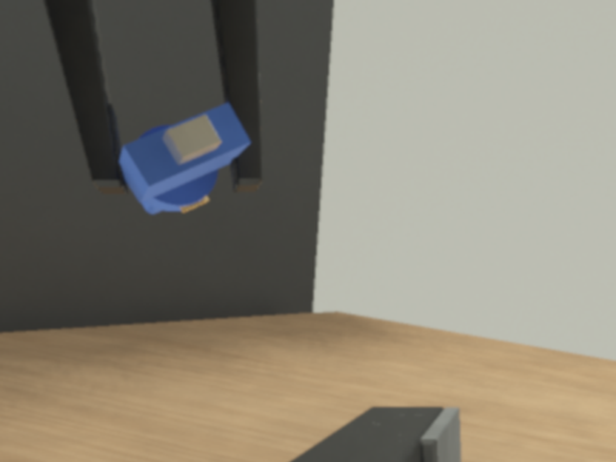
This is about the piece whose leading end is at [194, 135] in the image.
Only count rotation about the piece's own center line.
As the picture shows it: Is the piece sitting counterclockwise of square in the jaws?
Yes
